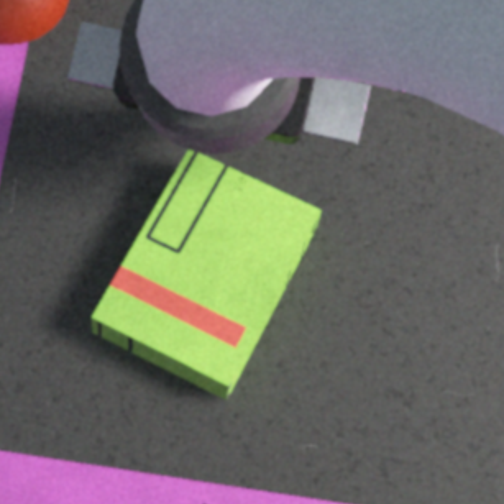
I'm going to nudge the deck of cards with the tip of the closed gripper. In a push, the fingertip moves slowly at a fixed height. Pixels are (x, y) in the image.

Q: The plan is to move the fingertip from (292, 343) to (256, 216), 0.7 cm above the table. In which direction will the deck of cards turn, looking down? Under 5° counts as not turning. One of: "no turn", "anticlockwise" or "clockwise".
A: anticlockwise
